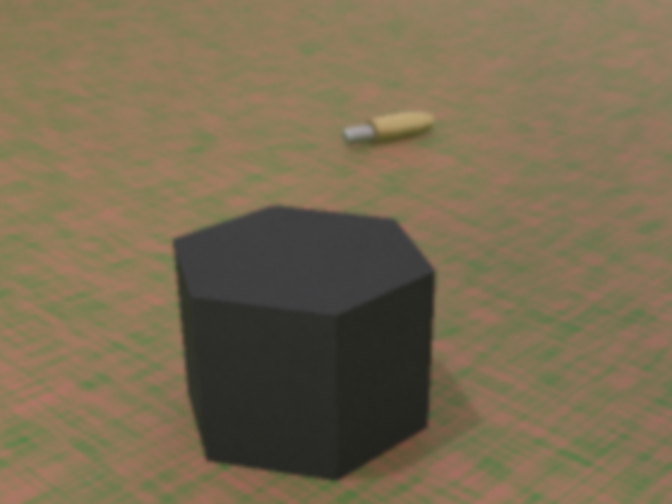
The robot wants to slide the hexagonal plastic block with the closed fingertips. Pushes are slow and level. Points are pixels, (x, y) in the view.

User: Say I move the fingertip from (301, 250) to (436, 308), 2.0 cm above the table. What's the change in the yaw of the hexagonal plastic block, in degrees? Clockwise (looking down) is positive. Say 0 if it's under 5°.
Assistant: 22
